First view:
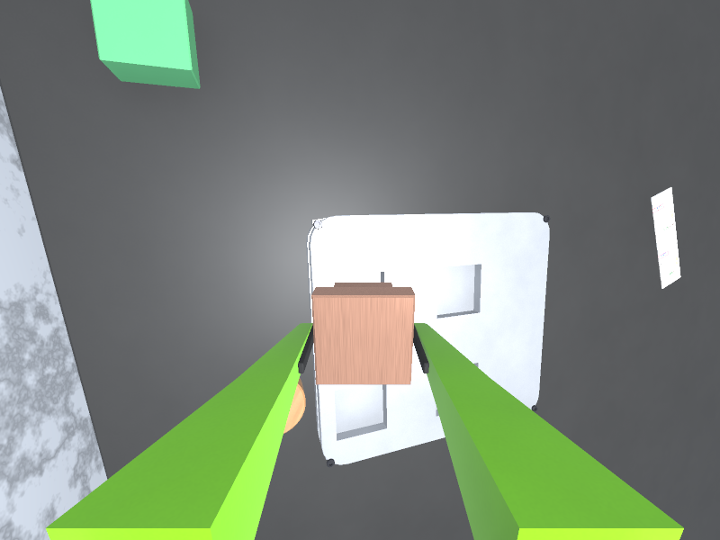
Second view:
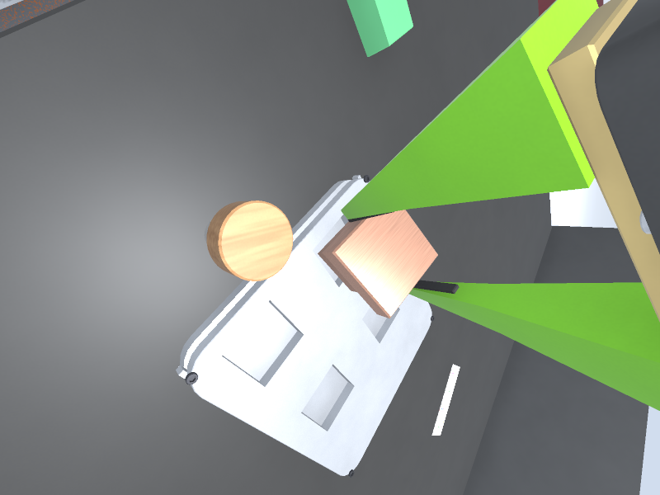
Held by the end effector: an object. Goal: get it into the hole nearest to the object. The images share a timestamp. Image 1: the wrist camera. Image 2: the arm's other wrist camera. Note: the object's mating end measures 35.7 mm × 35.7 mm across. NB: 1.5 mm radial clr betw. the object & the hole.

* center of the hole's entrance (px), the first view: (358, 301)
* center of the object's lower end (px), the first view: (363, 308)
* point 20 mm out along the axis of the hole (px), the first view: (367, 308)
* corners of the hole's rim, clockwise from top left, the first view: (328, 275), (384, 271), (385, 325), (331, 332)
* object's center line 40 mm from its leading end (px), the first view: (363, 338)
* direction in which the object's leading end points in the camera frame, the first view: [0.00, -0.27, 0.96]
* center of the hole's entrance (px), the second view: (341, 250)
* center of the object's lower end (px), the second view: (351, 254)
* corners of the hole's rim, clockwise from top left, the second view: (344, 212), (366, 250), (338, 287), (312, 250)
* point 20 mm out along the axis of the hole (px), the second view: (362, 253)
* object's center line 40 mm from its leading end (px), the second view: (385, 253)
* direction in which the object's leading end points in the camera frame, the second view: [-0.42, 0.01, 0.91]
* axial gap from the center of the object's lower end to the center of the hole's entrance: 11 mm
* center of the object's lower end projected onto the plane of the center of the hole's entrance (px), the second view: (340, 252)
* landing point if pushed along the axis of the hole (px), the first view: (358, 304)
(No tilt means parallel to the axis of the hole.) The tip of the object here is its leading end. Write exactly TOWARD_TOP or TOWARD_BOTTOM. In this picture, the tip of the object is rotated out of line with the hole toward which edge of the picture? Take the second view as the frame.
TOWARD_BOTTOM
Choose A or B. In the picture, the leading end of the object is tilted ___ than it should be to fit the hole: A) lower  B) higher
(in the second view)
A
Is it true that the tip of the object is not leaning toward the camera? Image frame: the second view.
Yes
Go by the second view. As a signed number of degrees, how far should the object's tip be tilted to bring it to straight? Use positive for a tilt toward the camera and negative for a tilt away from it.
+19°
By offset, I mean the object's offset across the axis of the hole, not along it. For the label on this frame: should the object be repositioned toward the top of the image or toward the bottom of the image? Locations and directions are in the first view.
Top
